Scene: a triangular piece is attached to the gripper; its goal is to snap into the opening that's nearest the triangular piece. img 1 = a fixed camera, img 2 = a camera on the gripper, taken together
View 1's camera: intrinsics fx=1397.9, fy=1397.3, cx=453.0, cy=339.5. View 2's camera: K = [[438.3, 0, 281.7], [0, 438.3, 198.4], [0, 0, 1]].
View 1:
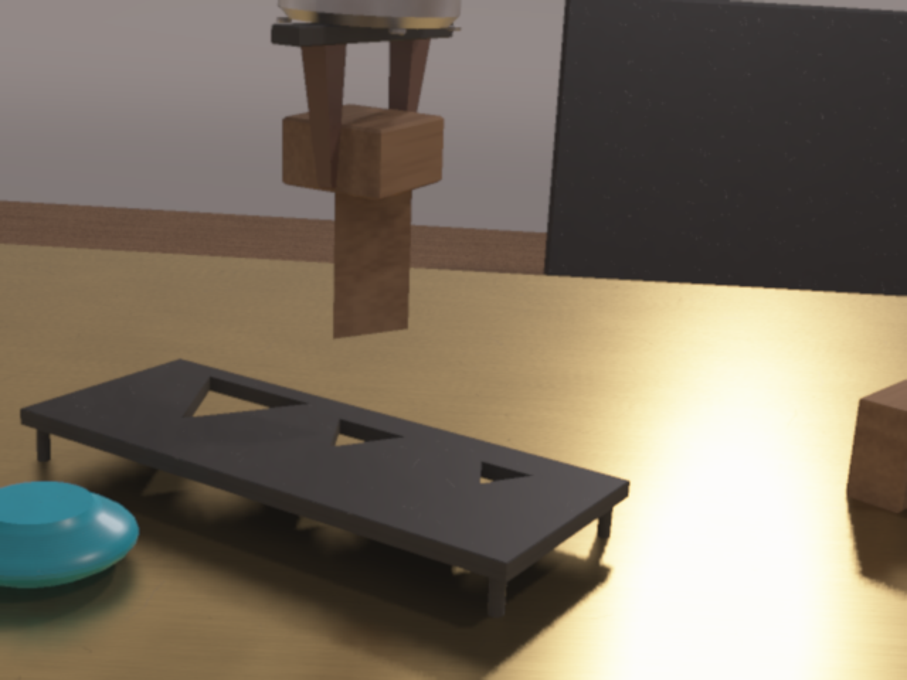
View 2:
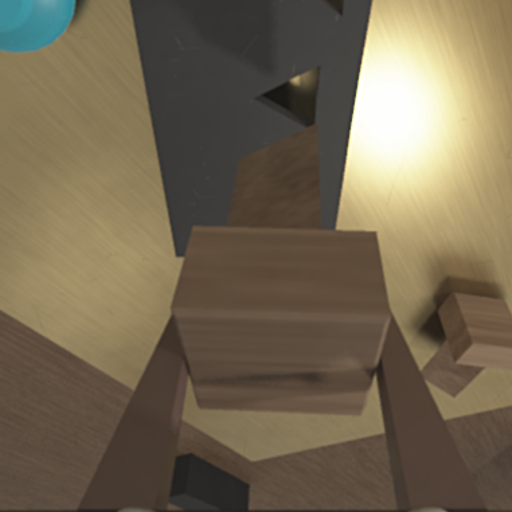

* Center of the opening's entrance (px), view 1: [358, 433]
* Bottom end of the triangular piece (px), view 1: [360, 327]
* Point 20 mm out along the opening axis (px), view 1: [360, 379]
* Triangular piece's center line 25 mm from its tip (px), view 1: [361, 256]
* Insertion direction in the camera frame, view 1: [-0.06, 0.96, 0.28]
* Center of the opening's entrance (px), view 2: [295, 99]
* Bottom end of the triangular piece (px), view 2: [289, 160]
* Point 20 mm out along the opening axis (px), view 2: [297, 126]
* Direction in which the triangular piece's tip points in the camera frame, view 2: [0.04, -0.65, 0.76]
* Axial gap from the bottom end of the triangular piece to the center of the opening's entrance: 39.8 mm
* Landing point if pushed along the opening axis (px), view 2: [288, 101]
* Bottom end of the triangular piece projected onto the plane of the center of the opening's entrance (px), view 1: [355, 436]

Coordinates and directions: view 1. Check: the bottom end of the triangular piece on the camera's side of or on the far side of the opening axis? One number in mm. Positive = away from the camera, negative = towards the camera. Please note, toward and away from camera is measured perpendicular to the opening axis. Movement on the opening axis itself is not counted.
-2.8

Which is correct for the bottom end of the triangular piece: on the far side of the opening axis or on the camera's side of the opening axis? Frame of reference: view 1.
Camera's side

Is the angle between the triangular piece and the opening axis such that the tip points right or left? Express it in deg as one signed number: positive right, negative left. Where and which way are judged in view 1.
1.2

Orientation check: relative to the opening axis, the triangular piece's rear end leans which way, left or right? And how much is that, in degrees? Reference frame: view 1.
1.2 deg left

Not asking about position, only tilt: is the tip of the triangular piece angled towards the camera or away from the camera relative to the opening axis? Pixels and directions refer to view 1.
Away

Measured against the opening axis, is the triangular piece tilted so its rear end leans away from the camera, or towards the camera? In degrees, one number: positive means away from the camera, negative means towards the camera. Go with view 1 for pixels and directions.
-2.0

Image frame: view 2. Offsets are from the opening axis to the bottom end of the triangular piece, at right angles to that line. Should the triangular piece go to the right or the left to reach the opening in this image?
The right

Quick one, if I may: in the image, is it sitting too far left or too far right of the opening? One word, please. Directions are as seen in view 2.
left
